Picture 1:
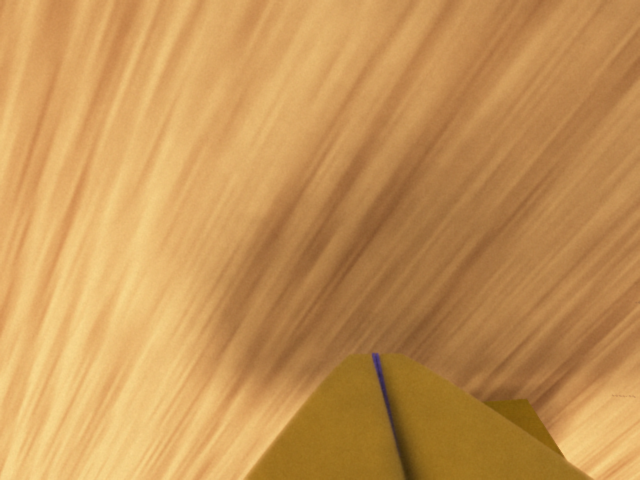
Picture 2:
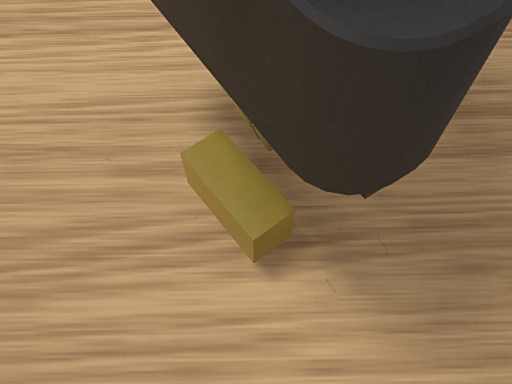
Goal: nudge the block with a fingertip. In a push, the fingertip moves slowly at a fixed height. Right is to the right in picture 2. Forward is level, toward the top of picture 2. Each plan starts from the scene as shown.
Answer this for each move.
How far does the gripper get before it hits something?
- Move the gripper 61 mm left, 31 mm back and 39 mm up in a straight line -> About 16 mm
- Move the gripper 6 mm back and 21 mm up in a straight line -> All the way
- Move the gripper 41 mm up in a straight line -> All the way
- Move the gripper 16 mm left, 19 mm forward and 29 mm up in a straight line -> All the way
